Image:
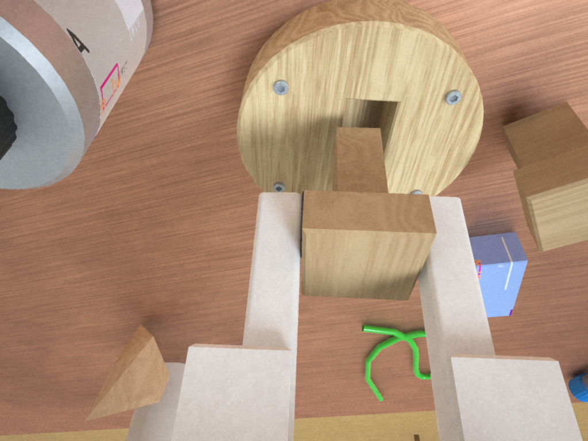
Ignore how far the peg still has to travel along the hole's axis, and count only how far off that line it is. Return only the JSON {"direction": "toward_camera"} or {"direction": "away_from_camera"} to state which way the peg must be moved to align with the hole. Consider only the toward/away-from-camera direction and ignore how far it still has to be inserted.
{"direction": "toward_camera"}
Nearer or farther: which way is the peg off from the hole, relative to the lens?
Farther
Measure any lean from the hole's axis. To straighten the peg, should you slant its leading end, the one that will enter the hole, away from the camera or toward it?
away
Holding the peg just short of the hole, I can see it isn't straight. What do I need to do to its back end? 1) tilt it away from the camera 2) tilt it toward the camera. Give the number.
2
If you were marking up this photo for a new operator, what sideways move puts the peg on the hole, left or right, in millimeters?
Right, 4.3 mm
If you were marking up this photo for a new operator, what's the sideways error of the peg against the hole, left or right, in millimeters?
Left, 4.3 mm
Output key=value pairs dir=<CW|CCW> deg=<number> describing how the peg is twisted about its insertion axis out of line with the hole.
dir=CCW deg=2.9
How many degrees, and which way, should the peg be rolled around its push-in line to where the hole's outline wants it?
2.9° clockwise.
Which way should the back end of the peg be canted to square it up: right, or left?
It should be canted right.
